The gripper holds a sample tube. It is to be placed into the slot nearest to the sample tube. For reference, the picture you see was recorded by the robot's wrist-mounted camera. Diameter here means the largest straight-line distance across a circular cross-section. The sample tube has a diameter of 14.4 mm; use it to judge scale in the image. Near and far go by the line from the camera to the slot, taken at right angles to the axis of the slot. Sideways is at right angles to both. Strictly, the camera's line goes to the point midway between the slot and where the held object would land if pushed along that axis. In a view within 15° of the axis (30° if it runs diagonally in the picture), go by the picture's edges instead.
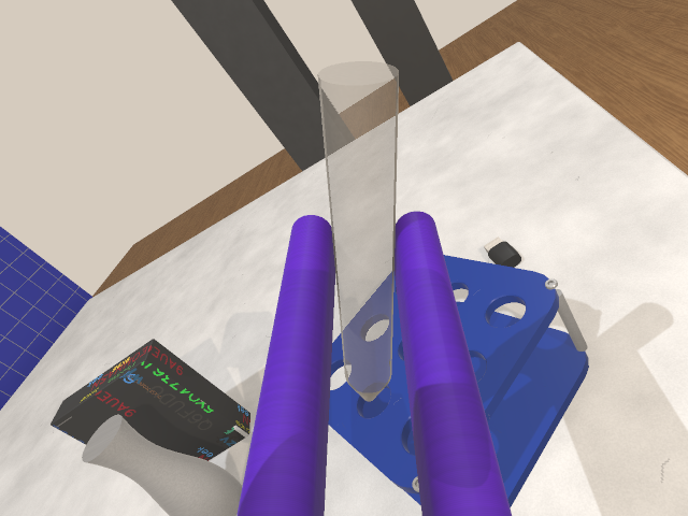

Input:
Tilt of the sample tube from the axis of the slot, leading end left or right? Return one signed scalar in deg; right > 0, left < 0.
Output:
-23

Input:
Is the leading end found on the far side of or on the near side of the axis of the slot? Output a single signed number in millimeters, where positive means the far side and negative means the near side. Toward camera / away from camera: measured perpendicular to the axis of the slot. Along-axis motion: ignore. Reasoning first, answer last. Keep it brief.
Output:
Leading end at (369, 396), slot at (420, 432)
Gap along the axis ≈ 40.0 mm
Pushed straight in, it lands at (425, 453)
Its miss has a component of 17.7 px to the near side
Scale that way ≈ 2.24 px/mm
Offset = 17.7 / 2.24 = 7.9 mm
Final answer: -7.9

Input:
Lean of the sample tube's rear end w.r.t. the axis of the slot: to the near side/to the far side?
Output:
Near side

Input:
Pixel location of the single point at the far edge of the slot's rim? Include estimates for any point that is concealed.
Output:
(408, 419)

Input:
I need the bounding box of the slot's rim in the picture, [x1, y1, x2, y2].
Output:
[401, 410, 441, 454]

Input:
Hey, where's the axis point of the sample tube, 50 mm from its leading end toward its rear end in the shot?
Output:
(365, 283)

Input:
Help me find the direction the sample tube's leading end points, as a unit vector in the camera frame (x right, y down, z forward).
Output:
[0.04, 0.77, 0.63]

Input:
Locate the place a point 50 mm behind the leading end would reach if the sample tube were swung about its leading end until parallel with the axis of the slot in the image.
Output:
(271, 298)
